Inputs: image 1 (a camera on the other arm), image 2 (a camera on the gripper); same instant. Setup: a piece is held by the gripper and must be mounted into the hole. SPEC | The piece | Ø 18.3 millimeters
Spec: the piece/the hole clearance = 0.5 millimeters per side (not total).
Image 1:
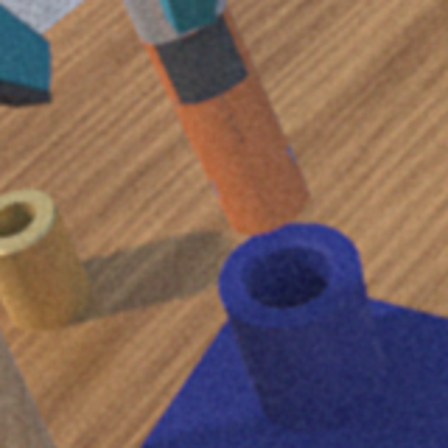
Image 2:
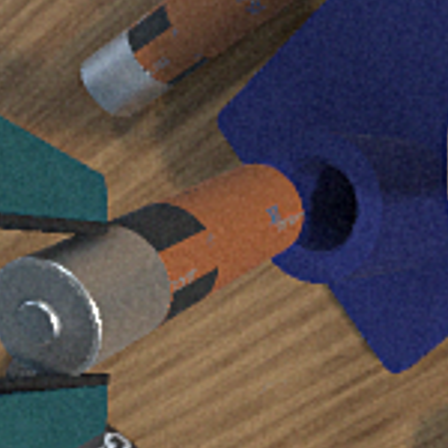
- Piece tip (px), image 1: (270,208)
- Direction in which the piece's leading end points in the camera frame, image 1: [0.28, 0.74, 0.61]
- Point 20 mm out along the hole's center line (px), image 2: (259,209)
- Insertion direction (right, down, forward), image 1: [0.08, 0.66, 0.74]
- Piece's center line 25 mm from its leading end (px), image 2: (193,243)
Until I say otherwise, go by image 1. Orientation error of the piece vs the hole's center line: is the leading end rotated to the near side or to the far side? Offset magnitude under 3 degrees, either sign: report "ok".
Near side
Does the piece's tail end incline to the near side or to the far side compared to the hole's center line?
Far side
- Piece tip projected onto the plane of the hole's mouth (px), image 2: (315,207)
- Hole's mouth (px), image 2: (314,207)
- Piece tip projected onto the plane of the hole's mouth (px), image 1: (288,273)
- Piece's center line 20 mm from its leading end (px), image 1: (234,131)
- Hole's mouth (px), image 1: (288,272)
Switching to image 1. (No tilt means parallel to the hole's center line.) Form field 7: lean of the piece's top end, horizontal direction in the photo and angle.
Left, 9°
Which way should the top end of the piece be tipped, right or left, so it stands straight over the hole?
It should be tipped right.
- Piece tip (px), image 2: (261,208)
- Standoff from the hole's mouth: 20 mm
